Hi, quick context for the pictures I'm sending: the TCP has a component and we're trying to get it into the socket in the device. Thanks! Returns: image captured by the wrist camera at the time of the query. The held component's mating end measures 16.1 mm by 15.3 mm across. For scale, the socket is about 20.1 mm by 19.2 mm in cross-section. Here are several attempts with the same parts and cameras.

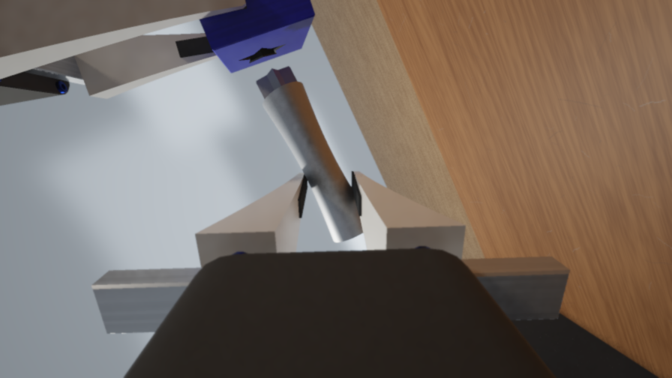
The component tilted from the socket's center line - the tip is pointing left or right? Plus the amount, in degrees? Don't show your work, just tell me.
6° left
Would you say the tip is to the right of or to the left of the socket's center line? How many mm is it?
0.7 mm right
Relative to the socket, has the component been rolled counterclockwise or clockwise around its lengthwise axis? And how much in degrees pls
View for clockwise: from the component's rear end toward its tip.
3° clockwise
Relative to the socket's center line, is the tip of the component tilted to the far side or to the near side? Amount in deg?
12° to the far side
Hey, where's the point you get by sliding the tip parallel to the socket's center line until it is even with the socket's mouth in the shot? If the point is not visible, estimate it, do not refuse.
[262, 50]
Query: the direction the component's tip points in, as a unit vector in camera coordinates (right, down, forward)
[-0.46, -0.89, -0.06]

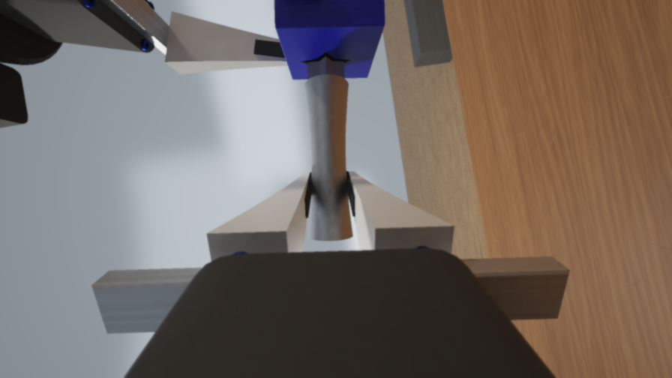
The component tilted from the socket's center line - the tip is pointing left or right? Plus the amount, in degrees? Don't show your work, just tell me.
0°
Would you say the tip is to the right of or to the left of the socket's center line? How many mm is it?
0.0 mm
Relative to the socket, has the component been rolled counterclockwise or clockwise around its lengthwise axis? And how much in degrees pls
0°
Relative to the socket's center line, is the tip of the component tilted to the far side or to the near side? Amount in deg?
0°
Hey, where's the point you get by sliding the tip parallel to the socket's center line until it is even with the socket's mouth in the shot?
[325, 64]
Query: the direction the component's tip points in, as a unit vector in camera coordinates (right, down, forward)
[-0.03, -1.00, 0.01]

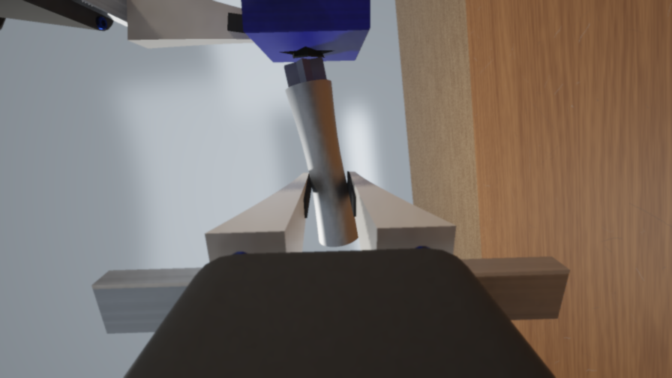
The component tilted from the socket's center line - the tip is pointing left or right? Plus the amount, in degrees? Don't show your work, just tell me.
10° left
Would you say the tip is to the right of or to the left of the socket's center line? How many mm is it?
1.8 mm left
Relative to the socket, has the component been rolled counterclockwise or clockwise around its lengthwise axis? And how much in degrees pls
0°
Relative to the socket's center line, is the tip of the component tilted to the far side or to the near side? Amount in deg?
2° to the far side
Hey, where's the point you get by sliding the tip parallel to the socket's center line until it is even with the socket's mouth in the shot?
[303, 55]
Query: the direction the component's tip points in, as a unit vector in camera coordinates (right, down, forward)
[-0.20, -0.96, -0.19]

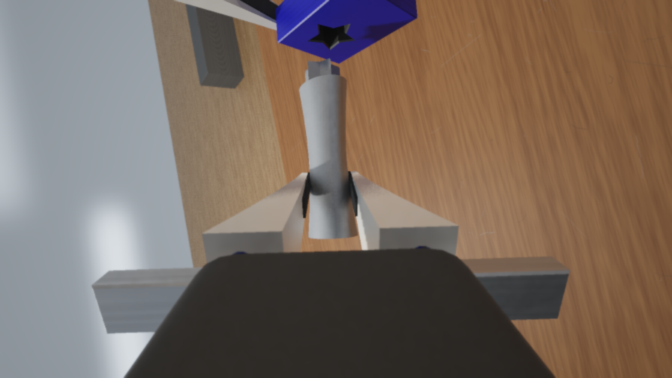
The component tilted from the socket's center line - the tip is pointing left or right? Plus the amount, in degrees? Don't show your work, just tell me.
0°
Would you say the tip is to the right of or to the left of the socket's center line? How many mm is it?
5.8 mm left
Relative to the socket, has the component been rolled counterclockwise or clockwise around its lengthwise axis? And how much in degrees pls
12° counterclockwise
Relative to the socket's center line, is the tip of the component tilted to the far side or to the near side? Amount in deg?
0°
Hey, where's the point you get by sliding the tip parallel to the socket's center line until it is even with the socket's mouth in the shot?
[319, 39]
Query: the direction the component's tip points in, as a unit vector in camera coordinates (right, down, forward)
[-0.07, -1.00, 0.06]

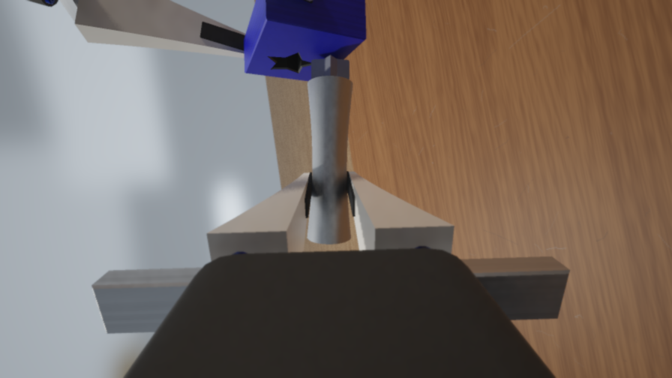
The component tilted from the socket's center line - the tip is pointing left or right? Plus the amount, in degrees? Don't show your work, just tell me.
2° right
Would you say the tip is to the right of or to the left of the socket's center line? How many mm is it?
17.4 mm right
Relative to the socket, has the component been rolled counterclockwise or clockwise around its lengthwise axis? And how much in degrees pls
24° counterclockwise
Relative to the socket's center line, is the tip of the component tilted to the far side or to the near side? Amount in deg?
5° to the near side
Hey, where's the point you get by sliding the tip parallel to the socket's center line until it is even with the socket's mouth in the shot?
[330, 58]
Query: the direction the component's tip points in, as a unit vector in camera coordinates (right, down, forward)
[0.01, -1.00, -0.08]

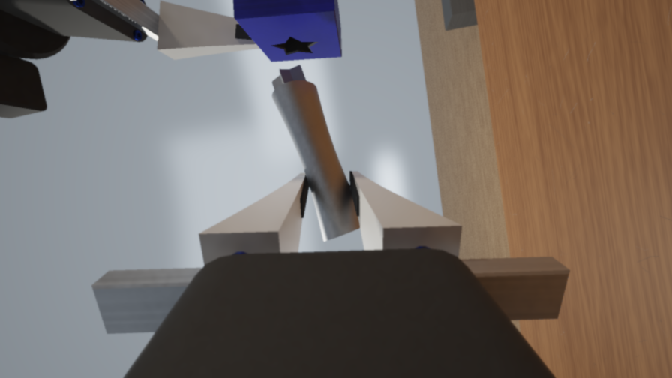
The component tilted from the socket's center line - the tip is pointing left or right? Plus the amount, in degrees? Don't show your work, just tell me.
17° left
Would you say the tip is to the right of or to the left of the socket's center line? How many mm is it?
4.0 mm left
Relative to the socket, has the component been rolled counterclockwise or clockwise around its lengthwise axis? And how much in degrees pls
16° counterclockwise
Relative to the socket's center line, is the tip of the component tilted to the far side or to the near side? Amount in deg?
12° to the far side
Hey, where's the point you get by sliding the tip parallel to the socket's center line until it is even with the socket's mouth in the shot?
[286, 43]
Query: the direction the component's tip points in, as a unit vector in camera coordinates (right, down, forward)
[-0.35, -0.93, 0.10]

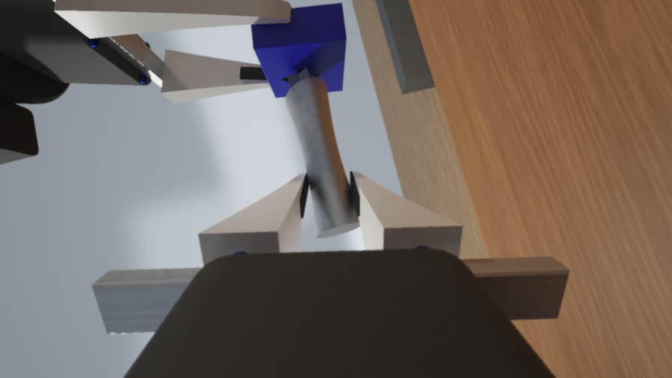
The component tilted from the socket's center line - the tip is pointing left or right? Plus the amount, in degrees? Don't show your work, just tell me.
7° left
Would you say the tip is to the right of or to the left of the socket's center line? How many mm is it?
0.4 mm left
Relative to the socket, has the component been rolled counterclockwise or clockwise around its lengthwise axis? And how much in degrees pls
22° clockwise
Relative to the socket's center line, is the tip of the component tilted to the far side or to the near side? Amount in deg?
9° to the far side
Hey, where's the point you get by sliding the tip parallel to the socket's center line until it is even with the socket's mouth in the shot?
[301, 75]
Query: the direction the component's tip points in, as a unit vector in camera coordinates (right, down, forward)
[-0.24, -0.94, 0.26]

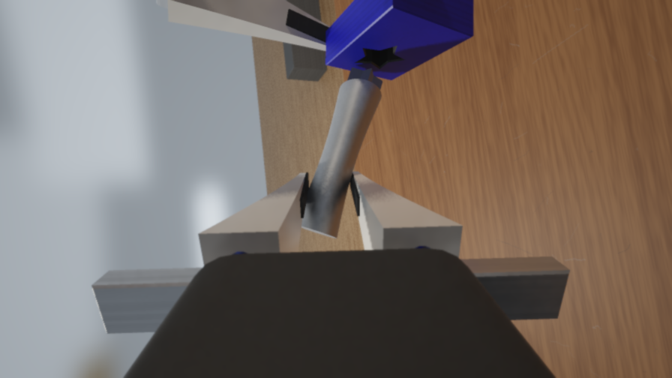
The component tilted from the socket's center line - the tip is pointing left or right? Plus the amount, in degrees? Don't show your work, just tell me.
16° right
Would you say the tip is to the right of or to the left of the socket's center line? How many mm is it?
6.1 mm left
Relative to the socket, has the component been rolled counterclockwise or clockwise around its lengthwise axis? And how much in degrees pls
15° counterclockwise
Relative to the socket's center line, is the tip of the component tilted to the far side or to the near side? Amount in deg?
11° to the far side
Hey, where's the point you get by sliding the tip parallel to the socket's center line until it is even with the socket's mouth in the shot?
[365, 69]
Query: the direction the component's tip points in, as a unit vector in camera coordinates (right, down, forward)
[0.31, -0.93, 0.18]
